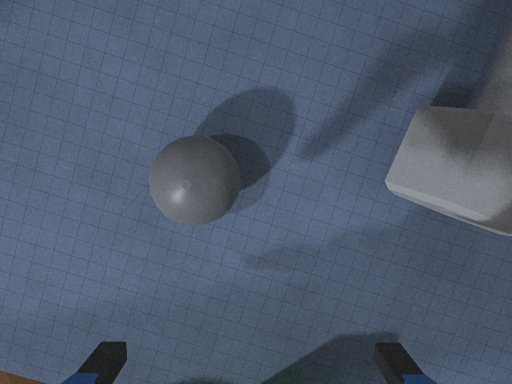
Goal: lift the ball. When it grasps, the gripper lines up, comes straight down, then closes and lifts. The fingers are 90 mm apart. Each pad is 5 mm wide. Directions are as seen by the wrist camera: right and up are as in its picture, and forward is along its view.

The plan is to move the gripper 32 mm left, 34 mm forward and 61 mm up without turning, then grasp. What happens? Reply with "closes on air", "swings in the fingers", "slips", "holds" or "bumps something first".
slips
